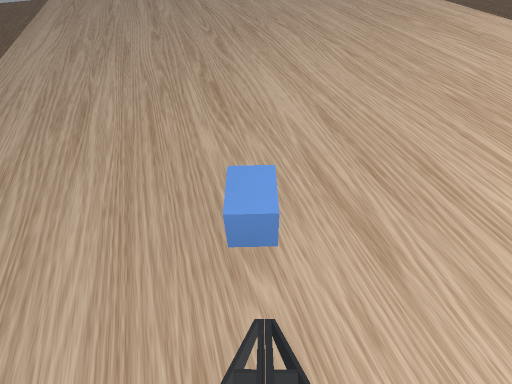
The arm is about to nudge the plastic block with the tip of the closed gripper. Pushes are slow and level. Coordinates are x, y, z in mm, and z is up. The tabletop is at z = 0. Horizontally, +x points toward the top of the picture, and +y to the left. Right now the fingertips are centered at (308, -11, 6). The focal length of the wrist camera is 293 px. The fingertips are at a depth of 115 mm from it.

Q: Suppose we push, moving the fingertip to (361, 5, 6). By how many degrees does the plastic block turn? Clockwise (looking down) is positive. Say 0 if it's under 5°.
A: 22
